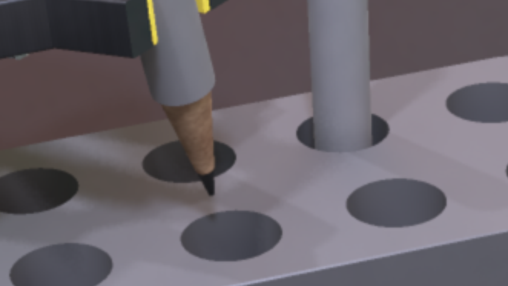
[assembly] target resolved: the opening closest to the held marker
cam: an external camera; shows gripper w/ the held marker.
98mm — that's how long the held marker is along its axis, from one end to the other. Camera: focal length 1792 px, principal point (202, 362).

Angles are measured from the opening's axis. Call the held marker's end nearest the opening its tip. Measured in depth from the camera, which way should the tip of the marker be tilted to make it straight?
Toward the camera
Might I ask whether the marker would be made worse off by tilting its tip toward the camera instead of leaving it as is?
No
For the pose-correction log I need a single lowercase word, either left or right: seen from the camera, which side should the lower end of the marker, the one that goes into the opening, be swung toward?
left
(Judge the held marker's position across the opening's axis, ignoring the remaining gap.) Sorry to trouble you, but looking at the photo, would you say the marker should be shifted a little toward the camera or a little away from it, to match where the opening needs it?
toward
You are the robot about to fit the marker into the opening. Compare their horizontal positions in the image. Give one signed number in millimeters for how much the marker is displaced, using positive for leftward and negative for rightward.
+3.0 mm
